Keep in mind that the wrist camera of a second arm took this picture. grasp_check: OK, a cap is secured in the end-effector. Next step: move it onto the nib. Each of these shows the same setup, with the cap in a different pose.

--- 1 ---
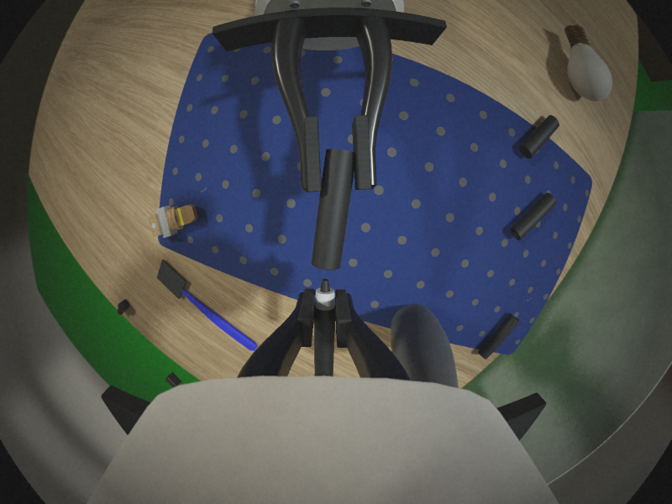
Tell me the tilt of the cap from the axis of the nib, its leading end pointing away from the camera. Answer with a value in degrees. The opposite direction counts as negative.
0

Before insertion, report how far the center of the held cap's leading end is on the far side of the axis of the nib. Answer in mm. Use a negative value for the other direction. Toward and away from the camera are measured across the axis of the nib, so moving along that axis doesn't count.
0.0

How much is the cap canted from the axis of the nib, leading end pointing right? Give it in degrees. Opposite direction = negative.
-6

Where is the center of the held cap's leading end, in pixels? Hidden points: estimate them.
(325, 265)

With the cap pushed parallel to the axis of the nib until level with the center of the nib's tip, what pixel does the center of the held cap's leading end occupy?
(325, 279)

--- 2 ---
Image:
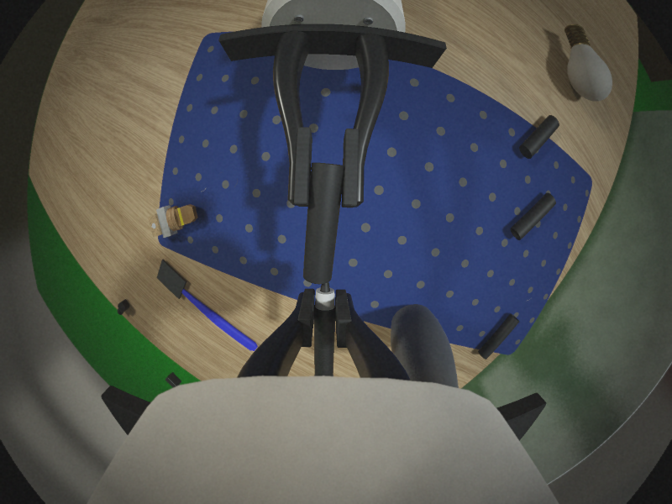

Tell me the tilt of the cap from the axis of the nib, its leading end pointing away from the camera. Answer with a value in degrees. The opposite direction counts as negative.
9

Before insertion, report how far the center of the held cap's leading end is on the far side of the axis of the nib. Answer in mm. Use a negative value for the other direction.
0.5

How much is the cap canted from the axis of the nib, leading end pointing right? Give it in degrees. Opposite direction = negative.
-4

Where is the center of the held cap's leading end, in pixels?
(317, 277)

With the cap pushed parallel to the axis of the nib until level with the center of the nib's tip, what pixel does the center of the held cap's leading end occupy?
(317, 279)

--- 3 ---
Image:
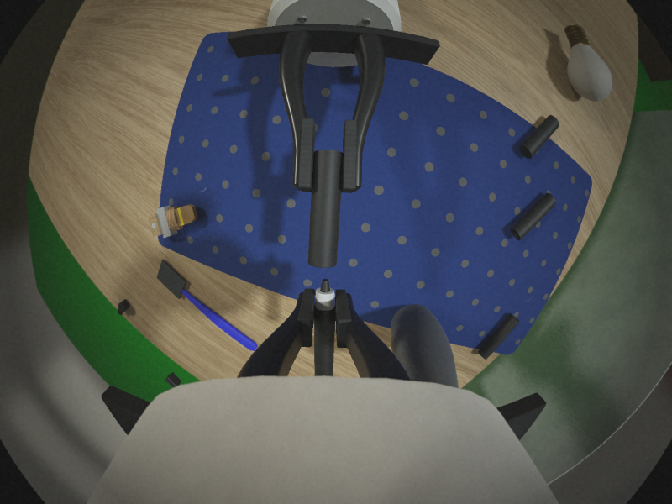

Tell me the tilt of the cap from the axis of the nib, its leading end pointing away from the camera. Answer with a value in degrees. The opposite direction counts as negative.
-2

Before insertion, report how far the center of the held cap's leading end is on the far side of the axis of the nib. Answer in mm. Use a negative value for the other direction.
2.5

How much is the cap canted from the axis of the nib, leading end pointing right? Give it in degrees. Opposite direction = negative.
-2

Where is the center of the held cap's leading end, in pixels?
(322, 264)

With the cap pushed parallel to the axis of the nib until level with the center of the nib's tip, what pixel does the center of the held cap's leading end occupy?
(322, 278)

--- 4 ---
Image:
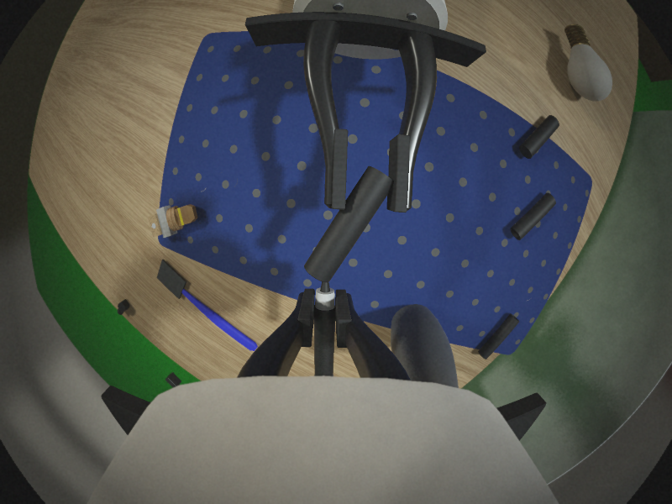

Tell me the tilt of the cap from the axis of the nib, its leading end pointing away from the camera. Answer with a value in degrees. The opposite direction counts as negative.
2

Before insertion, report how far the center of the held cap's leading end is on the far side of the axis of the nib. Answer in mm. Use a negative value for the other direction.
-4.1

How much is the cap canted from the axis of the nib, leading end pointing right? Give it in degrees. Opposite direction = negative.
-31

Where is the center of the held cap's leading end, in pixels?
(316, 273)

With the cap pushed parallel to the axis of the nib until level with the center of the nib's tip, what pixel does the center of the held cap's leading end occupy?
(316, 282)
